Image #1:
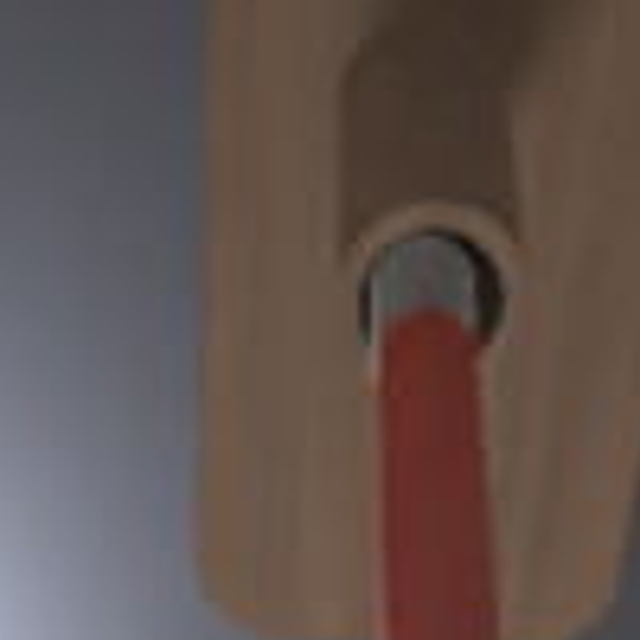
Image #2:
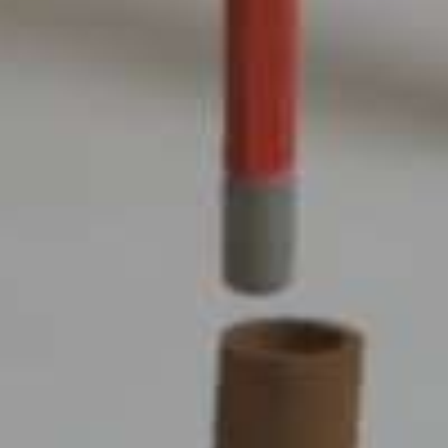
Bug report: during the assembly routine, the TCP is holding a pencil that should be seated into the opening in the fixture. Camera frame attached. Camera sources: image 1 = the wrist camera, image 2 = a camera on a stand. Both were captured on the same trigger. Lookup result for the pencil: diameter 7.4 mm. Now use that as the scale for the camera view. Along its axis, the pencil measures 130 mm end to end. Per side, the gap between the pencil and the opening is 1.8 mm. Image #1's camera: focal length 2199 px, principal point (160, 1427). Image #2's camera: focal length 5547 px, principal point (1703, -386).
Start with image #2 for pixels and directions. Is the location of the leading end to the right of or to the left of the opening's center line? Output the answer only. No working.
Left
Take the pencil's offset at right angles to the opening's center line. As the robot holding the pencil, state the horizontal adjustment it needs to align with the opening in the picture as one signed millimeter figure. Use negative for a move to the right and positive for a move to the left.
-4 mm
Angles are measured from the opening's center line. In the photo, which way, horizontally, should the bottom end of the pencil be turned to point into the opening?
Left
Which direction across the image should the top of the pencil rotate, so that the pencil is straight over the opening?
Right
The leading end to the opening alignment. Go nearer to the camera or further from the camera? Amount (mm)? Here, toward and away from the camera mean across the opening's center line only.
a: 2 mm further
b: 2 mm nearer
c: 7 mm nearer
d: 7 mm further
a
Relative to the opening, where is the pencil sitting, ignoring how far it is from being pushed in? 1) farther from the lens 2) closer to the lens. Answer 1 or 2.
2
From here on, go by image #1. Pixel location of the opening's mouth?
(430, 305)
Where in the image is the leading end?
(421, 283)
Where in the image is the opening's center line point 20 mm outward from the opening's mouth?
(436, 435)
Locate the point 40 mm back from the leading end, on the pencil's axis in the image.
(433, 544)
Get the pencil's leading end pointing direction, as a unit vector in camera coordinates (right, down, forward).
[0.06, -0.74, 0.67]
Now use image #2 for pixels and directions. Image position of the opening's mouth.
(292, 338)
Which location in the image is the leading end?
(257, 287)
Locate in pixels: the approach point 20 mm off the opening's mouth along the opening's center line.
(305, 153)
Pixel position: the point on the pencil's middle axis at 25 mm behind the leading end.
(260, 55)
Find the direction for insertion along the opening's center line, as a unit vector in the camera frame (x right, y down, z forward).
[-0.11, 0.98, 0.16]
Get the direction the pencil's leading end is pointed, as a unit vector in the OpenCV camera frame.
[-0.06, 0.98, 0.19]
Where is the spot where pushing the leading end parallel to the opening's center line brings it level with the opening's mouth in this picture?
(253, 342)
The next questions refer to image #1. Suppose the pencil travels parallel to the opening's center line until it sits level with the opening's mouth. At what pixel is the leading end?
(419, 247)
